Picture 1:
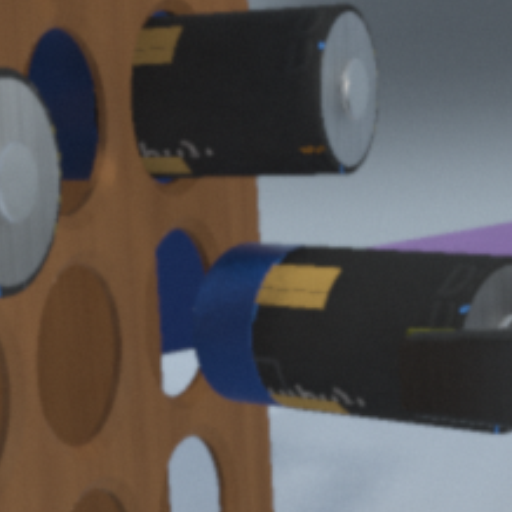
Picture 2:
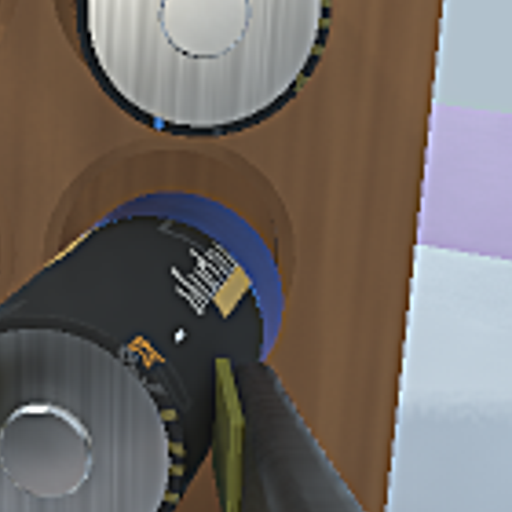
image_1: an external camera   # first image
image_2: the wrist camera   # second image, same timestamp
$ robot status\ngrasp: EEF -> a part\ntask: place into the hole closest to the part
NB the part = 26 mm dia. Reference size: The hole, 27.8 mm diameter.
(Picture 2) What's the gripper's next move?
Swing the part's tail end 17° right and 4° to the far side, pivoting on its tip. Shift the part 1.6 mm to the near side. Then guide it straight in.
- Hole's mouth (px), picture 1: (187, 312)
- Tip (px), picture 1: (245, 322)
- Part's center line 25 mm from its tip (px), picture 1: (369, 333)
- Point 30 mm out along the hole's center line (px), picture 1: (362, 315)
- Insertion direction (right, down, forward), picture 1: [-0.84, -0.05, 0.54]
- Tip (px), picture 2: (176, 296)
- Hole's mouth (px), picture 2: (168, 260)
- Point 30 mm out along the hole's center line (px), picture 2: (184, 340)
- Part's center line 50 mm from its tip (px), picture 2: (47, 448)
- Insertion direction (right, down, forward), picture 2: [0.00, -0.35, 0.94]
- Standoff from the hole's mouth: 9.9 mm
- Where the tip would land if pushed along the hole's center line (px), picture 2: (172, 272)
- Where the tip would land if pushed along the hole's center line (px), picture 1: (189, 321)
